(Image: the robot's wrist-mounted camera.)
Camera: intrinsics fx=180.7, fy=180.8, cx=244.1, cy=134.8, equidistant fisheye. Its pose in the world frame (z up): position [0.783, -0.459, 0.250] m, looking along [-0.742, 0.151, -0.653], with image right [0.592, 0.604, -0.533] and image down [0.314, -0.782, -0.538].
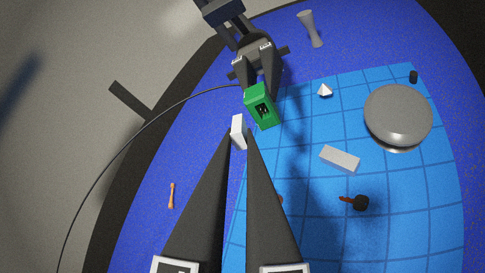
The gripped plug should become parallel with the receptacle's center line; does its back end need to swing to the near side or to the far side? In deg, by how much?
Far side, 2°

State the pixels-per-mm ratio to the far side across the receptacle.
1.0

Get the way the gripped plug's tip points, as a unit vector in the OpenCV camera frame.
[0.02, -0.61, 0.79]

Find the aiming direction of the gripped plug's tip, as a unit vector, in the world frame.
[-0.77, 0.61, -0.19]

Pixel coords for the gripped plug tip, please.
[240, 121]

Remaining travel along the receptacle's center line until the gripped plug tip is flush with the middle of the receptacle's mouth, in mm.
0.5 mm

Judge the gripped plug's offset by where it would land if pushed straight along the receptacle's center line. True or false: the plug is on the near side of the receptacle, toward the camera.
False

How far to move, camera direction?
10.1 mm toward the camera.

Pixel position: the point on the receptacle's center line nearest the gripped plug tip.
[263, 111]

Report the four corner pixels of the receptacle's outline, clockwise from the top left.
[254, 106], [264, 102], [272, 116], [262, 120]

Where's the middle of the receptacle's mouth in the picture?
[263, 111]

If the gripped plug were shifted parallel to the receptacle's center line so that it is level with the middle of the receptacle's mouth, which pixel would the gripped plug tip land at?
[240, 121]

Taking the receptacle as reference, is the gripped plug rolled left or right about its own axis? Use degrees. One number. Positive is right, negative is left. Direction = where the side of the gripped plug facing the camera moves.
11

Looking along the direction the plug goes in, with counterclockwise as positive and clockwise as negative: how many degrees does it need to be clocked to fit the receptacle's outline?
11°

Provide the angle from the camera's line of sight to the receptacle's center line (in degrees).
33°

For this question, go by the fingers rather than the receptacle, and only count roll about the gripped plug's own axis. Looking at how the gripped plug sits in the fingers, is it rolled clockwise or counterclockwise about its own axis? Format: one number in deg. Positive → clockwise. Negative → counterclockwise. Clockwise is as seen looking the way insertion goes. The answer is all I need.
-19

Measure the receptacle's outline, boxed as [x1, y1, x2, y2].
[254, 102, 272, 120]

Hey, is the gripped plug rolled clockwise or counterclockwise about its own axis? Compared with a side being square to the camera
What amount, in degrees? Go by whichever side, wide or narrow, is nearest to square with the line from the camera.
Counterclockwise, 22°

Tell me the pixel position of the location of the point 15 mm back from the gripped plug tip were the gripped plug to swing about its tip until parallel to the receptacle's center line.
[239, 132]

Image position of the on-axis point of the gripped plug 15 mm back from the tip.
[239, 132]

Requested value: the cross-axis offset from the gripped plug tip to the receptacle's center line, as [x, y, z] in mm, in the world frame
[14.3, 16.3, -1.4]

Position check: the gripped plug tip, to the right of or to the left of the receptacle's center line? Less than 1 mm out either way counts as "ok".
Left

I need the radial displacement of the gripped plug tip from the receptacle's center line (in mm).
21.7 mm
